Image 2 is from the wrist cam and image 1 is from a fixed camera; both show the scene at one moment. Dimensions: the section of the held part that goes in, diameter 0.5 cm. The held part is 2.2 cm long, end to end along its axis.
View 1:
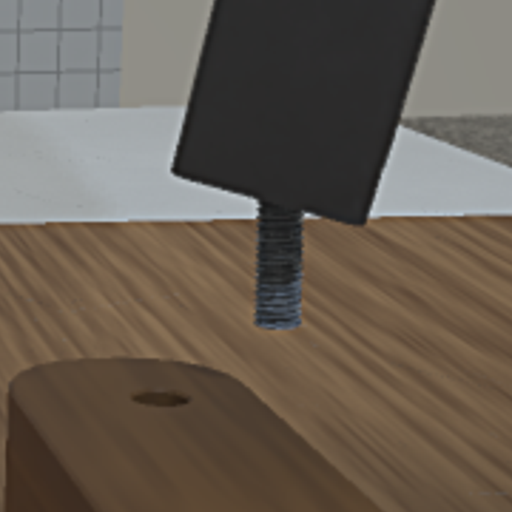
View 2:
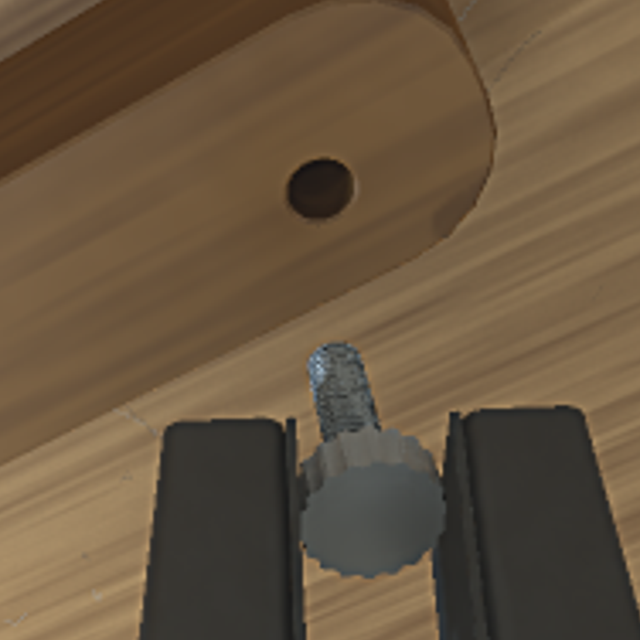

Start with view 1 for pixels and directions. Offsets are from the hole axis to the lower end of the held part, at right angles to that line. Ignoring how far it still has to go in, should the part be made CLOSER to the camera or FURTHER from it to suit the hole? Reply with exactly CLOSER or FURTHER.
FURTHER

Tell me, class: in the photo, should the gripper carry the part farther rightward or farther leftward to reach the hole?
It should carry it farther leftward.

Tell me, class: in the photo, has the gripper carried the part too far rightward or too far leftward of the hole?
It has carried it too far rightward.

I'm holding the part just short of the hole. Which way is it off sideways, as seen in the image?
Right.
